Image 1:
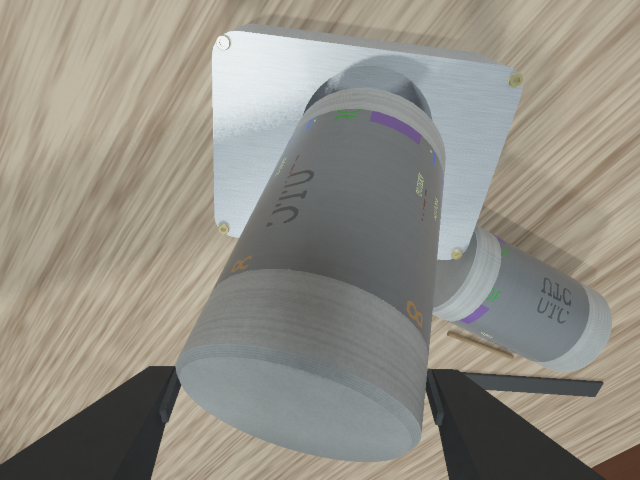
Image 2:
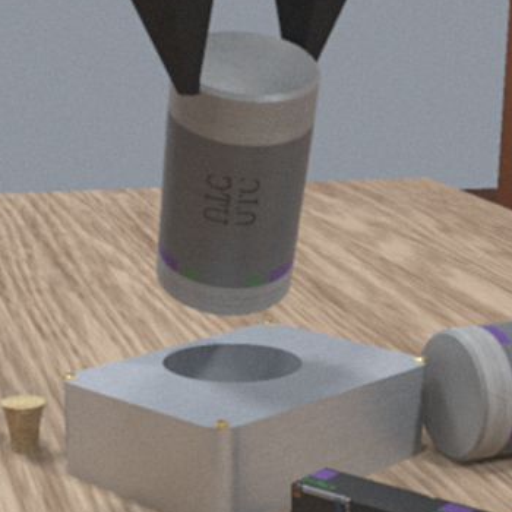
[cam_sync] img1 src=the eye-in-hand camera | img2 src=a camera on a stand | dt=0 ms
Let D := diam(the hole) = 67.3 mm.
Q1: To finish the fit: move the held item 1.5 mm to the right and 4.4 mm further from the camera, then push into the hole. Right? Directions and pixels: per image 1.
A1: No. Swing the held item's back end 17° to the right and 13° nearer to the camera, pivoting on its leading end. Then make that move, and guide it straight in.
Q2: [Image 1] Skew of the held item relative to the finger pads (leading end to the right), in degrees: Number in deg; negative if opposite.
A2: 14
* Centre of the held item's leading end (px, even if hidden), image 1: x=367, y=157
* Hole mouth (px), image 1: x=365, y=136
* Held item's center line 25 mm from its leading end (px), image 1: x=355, y=196
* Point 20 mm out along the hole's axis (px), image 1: x=368, y=149
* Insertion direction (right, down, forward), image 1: [0.02, -0.52, 0.86]
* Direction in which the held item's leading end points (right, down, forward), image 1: [0.25, -0.72, 0.64]
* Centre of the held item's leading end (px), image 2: x=223, y=278
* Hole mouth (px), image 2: x=232, y=362
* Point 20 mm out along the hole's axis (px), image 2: x=232, y=321
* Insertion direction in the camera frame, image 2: [0.00, 0.94, 0.33]
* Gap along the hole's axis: 40.7 mm
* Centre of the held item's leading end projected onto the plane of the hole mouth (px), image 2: x=222, y=362
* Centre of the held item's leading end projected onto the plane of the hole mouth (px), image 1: x=360, y=129
